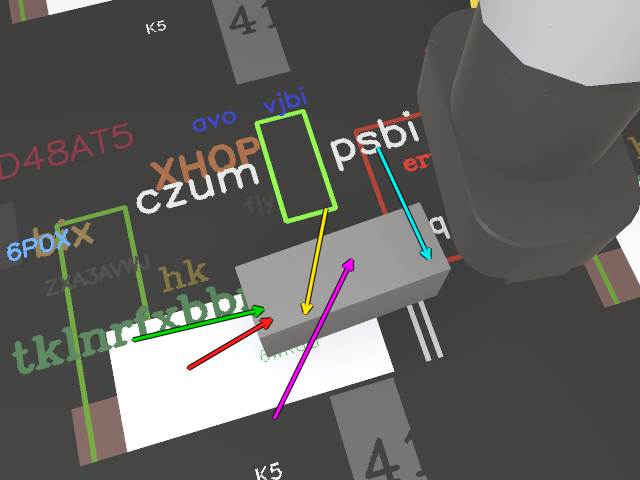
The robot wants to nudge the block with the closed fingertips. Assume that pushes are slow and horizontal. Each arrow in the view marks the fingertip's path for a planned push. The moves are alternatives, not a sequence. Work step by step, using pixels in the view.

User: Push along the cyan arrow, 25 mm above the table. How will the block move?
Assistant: Center of mass: (341, 282)
Path: (378, 148) to (428, 257)
Looking along the push, its line passes 35 mm left of the center of mass.
Pushing on the left turns it clockwise.
Answer: It slides, and turns clockwise by about 30° (seen from above).

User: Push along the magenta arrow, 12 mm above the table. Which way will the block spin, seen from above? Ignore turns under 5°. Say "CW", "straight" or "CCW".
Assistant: Center of mass: (341, 282)
Path: (274, 417) to (351, 260)
Looking along the push, its line passes 1 mm left of the center of mass.
The fingertip meets that side 46° from head-on, so it slides along it, and the force ends up left of the center of mass.
That turns it clockwise.
Answer: CW
